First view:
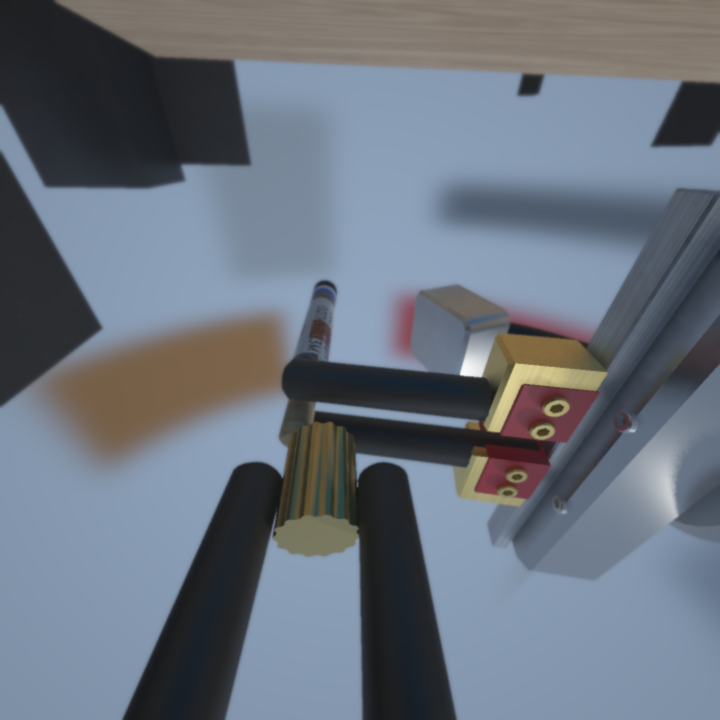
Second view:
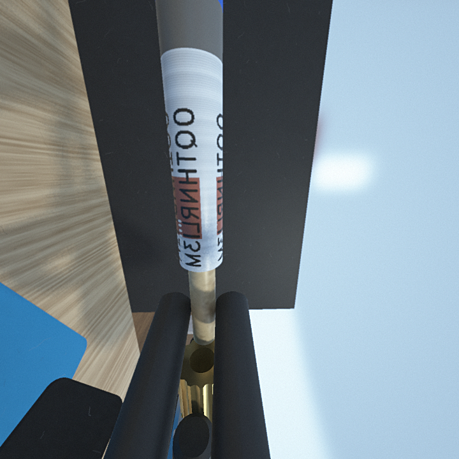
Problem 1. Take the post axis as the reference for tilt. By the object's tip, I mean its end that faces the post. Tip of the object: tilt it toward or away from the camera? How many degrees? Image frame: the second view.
Toward, 2°
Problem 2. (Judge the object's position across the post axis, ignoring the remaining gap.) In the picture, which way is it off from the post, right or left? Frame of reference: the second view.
left
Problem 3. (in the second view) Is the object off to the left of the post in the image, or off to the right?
It's off to the left.
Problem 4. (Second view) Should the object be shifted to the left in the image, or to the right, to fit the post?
It should be shifted to the right.
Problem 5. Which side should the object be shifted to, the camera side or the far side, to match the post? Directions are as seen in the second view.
The far side, 7.7 mm.
